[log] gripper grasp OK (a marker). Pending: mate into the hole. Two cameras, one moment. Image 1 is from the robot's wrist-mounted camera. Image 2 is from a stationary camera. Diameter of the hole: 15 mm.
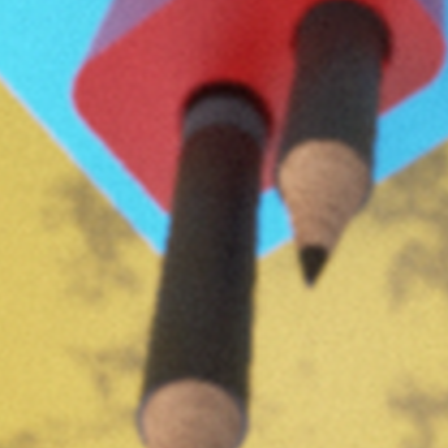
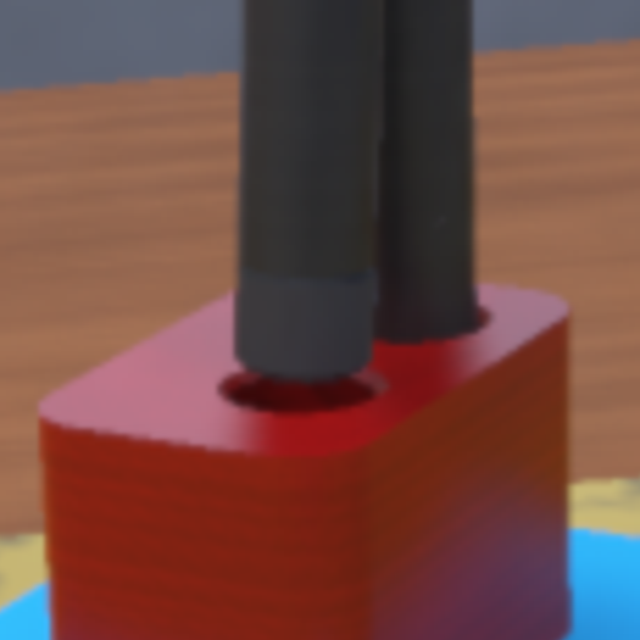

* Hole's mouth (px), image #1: (226, 123)
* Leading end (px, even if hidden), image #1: (223, 133)
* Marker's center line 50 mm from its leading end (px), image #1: (207, 287)
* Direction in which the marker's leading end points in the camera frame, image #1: [0.03, -0.45, 0.89]
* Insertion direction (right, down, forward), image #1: [0.10, -0.47, 0.88]
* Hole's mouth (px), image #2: (301, 386)
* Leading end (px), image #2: (302, 366)
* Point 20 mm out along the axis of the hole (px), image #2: (295, 194)
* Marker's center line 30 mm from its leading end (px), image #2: (311, 71)
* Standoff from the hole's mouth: 2 mm
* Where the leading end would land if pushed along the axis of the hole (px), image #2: (303, 389)
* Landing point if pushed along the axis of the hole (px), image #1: (225, 127)
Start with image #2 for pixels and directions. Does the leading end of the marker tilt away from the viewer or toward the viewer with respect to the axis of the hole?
Toward
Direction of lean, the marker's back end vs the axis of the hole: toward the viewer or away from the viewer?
Away
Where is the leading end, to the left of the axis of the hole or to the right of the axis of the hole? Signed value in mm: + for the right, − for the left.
0
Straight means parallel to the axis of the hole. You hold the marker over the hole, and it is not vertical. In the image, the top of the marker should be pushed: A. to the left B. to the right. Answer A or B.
A
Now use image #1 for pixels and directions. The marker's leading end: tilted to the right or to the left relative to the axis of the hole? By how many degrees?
Left, 4°
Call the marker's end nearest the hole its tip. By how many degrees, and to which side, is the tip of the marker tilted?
4° to the left
